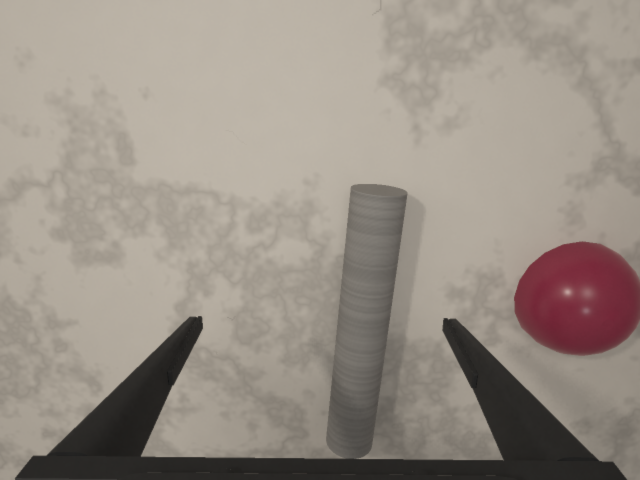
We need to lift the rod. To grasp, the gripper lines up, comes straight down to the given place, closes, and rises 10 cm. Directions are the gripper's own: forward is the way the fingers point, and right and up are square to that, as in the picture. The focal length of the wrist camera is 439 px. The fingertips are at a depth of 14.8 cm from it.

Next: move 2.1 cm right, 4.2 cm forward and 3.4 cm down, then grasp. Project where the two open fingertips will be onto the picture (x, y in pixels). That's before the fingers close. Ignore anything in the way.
(278, 342) and (457, 343)

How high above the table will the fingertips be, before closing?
2.2 cm

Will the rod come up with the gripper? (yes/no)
no

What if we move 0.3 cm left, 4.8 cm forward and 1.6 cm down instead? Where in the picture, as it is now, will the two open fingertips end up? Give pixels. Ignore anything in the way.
(227, 302) and (405, 304)

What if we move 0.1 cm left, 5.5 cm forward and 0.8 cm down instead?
(233, 279) and (408, 280)

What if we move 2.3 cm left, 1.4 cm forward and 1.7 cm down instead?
(156, 343) and (368, 345)

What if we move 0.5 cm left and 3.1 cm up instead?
(178, 235) and (435, 236)

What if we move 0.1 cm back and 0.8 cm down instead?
(203, 344) and (441, 346)

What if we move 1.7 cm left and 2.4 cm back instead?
(121, 363) and (405, 365)

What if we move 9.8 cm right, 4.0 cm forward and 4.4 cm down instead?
(449, 367) and (628, 368)

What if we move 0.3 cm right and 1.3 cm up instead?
(208, 286) and (454, 288)
